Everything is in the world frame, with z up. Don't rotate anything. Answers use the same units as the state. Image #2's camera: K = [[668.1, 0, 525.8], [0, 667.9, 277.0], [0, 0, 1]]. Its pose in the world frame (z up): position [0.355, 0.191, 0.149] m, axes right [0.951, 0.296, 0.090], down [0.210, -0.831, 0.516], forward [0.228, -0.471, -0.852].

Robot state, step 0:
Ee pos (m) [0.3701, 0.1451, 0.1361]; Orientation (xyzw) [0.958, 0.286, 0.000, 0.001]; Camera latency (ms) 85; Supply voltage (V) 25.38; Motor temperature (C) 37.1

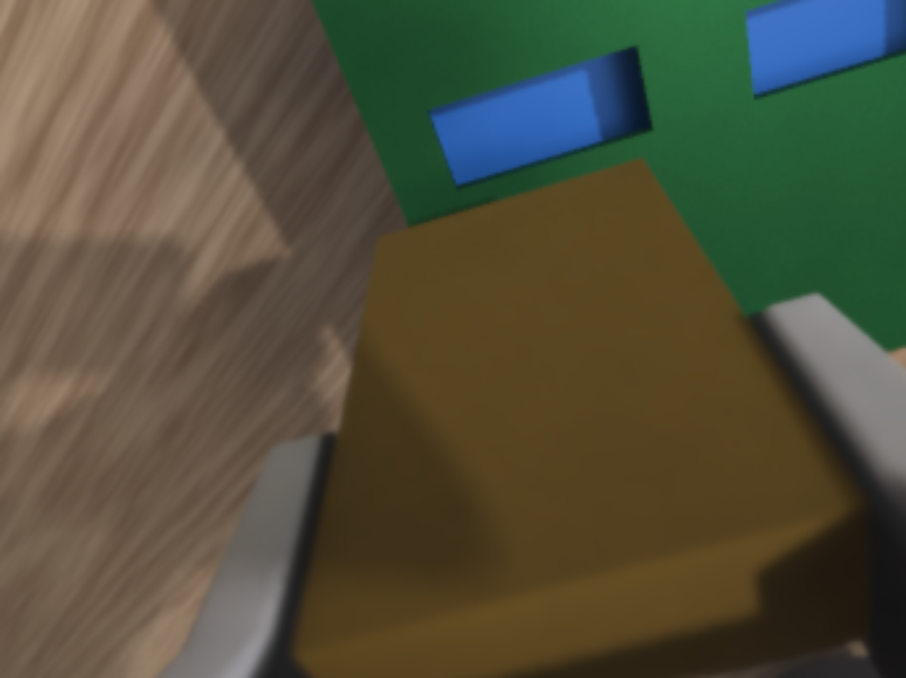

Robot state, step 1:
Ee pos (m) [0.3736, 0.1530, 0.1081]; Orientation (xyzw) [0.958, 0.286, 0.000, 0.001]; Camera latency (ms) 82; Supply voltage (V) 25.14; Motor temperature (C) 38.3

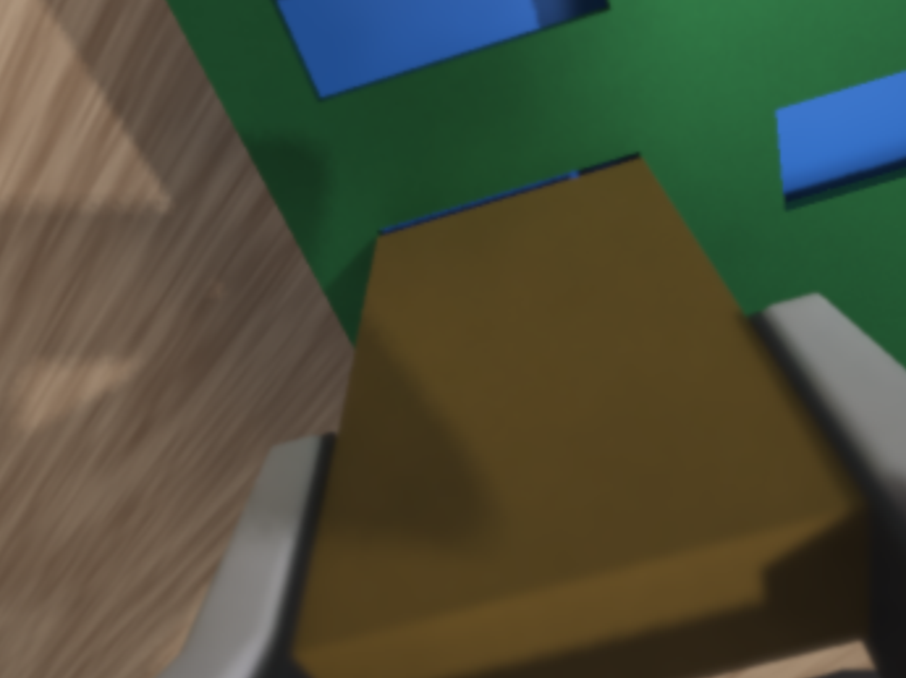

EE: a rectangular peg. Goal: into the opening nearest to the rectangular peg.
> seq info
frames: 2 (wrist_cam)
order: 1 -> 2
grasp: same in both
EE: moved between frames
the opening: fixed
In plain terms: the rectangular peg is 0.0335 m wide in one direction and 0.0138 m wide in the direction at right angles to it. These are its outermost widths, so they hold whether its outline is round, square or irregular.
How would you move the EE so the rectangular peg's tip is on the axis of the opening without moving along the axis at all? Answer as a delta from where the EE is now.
[-0.0001, 0.0000, 0.0000]
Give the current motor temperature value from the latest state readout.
38.3 C
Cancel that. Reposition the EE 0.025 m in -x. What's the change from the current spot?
[-0.0250, 0.0000, 0.0000]
